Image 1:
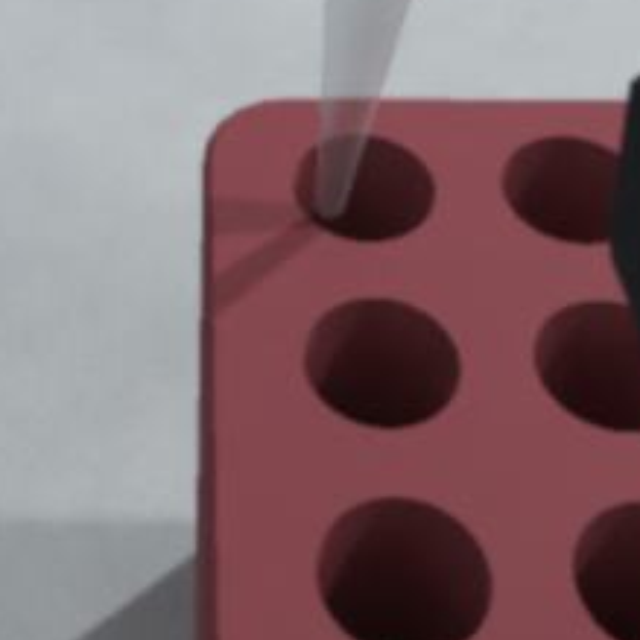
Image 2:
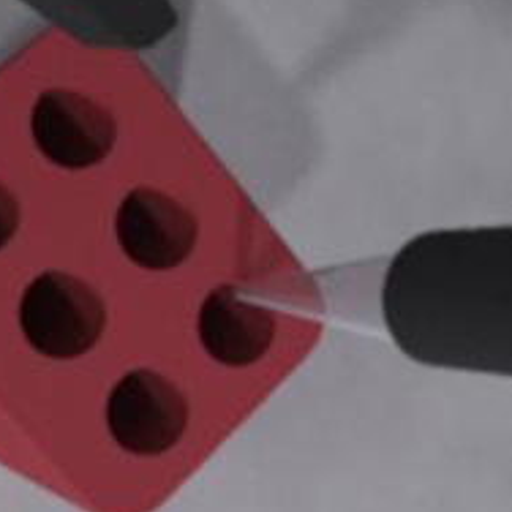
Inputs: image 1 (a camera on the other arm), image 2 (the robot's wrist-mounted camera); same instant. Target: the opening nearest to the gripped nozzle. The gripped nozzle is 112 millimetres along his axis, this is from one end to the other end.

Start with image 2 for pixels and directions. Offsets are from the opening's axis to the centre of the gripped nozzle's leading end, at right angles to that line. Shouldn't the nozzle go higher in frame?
No

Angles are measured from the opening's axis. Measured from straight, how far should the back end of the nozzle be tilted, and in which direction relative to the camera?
2°, away from the camera

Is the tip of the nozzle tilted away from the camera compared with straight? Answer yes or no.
yes

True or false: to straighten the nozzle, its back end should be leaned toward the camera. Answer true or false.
false

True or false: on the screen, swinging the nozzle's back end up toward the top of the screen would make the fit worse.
False

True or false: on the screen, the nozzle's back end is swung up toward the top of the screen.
False
